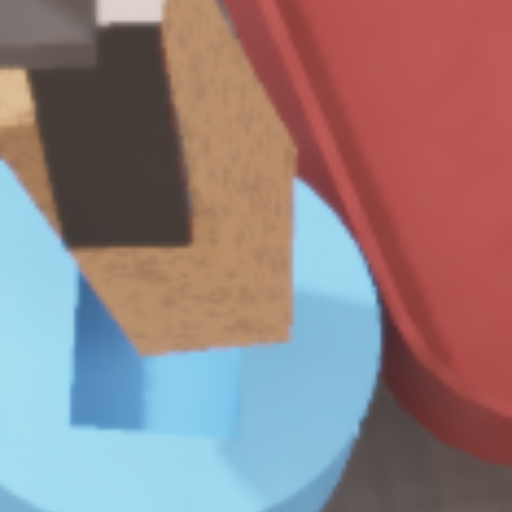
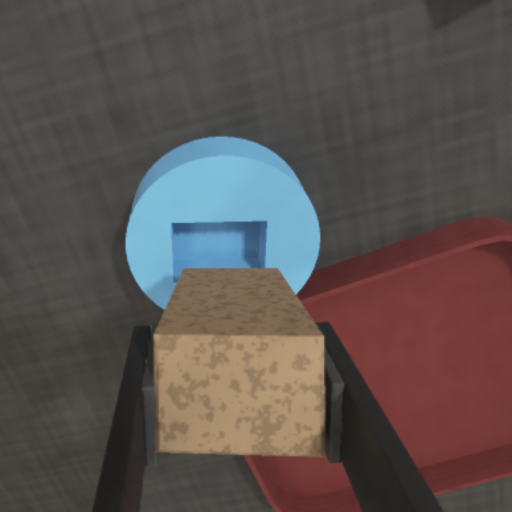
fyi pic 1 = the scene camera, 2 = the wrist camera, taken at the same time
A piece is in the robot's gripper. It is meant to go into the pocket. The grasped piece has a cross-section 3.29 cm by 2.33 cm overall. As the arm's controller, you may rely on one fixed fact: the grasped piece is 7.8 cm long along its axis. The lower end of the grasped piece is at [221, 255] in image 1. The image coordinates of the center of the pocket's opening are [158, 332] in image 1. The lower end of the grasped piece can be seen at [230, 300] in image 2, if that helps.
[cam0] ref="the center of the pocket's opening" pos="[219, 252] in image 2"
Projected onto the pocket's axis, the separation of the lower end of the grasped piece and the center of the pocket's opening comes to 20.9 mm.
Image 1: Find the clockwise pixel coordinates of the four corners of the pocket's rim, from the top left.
[79, 227], [245, 240], [238, 439], [68, 426]
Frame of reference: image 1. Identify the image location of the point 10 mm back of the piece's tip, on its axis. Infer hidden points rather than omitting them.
[203, 227]
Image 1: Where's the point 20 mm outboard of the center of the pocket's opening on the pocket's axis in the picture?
[174, 270]
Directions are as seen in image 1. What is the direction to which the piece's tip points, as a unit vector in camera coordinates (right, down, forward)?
[0.40, 0.34, 0.85]
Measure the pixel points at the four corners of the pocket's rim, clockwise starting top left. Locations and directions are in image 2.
[171, 223], [267, 220], [264, 280], [173, 282]
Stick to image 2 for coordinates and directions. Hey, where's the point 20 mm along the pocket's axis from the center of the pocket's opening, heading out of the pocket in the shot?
[222, 282]
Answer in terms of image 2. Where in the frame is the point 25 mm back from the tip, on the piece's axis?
[232, 319]
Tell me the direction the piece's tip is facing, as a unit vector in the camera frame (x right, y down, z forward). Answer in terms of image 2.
[0.07, -0.02, 1.00]
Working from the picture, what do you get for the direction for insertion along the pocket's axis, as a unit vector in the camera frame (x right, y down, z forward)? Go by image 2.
[0.00, -0.41, 0.91]
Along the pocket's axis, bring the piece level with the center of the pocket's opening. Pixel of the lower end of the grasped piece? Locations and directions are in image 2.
[226, 267]
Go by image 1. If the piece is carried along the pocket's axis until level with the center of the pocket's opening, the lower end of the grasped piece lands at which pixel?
[203, 320]
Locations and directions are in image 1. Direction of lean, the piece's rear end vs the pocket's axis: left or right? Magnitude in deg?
Left, 21.8 degrees
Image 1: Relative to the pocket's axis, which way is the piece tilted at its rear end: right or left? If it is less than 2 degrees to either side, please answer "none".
Left
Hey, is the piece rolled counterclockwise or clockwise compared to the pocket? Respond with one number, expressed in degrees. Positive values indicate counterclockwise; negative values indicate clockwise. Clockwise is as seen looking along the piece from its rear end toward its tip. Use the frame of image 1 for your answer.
0.0
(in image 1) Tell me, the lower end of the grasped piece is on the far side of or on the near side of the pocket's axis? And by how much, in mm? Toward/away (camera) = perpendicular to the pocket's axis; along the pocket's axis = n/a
Far side, 4.1 mm
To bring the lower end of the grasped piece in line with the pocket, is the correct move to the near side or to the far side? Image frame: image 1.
Near side
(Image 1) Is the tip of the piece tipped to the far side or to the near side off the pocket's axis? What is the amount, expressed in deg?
Far side, 8.4 degrees
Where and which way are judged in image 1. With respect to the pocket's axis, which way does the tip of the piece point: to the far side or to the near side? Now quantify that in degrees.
Far side, 8.4 degrees
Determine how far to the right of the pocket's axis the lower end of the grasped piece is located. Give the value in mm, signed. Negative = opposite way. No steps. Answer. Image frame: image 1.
+6.3
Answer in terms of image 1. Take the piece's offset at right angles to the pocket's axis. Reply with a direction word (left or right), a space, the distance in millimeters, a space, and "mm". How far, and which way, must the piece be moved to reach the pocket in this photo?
left 6.3 mm
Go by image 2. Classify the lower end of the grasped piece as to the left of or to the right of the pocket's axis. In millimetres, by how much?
Right, 2.0 mm
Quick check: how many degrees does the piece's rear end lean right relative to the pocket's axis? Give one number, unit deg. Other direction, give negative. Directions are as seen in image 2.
-1.0
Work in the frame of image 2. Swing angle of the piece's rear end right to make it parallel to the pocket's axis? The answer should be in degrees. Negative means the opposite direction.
+1.0
